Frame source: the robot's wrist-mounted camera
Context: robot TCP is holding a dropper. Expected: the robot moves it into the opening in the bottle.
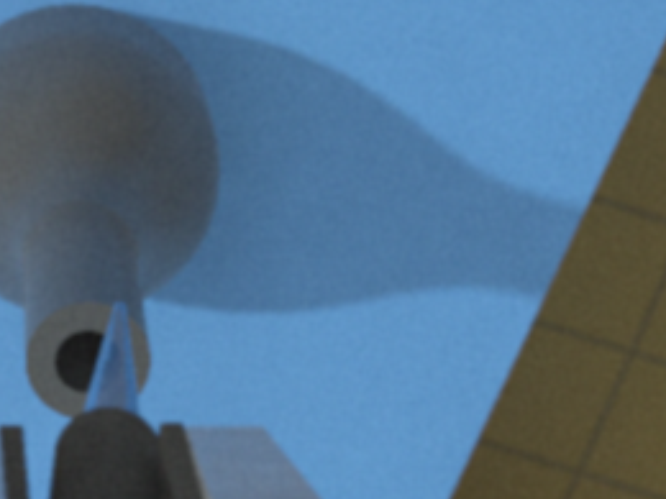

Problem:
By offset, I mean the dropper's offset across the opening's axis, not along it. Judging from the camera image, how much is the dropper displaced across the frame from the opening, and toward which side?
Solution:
3.6 mm toward the right
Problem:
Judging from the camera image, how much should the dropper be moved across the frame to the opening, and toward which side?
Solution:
3.6 mm toward the left
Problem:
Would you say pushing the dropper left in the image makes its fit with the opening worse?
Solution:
No
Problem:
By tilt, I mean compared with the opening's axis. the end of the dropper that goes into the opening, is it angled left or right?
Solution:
right
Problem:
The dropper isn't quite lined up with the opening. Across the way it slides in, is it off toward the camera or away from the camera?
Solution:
toward
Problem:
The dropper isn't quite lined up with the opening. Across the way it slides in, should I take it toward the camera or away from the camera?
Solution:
away
